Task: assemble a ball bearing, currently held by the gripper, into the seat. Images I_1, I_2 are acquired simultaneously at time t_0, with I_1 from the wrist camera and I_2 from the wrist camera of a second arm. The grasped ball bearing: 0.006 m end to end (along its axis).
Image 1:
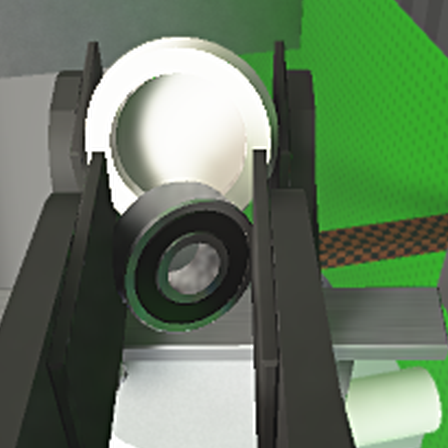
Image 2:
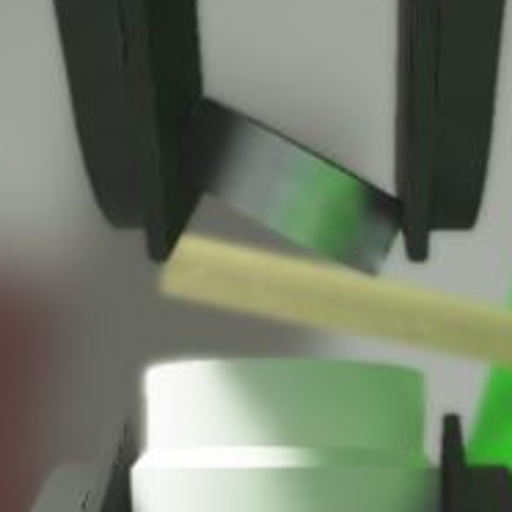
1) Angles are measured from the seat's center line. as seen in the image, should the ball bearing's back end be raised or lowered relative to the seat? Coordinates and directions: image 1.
it should be raised.
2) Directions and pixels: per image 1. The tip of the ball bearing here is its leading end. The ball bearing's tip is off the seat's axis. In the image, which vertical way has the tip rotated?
Up
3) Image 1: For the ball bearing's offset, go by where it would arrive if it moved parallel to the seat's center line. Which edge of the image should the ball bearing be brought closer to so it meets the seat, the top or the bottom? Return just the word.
top
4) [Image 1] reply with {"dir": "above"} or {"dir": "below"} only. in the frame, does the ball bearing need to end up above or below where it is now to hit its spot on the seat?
{"dir": "above"}
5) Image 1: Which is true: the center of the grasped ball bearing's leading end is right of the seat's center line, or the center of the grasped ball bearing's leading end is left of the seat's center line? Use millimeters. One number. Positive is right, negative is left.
0
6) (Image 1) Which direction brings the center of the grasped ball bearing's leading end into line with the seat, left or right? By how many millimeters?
0 mm
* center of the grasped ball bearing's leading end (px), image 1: (174, 247)
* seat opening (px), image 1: (178, 143)
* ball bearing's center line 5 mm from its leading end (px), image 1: (191, 266)
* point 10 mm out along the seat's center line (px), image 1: (172, 152)
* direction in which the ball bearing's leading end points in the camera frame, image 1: [-0.46, -0.43, 0.78]
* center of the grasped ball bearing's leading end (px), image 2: (275, 223)
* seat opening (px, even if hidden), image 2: (287, 375)
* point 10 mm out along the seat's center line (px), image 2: (287, 259)
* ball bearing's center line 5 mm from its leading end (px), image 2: (305, 159)
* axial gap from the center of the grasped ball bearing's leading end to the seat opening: 10 mm
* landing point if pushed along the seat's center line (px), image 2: (276, 358)
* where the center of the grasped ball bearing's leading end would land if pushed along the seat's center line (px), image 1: (179, 230)
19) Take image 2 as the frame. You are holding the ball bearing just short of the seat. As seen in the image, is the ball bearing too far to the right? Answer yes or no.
No
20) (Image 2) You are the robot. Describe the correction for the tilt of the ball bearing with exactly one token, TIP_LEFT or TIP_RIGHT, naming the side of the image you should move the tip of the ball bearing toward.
TIP_RIGHT
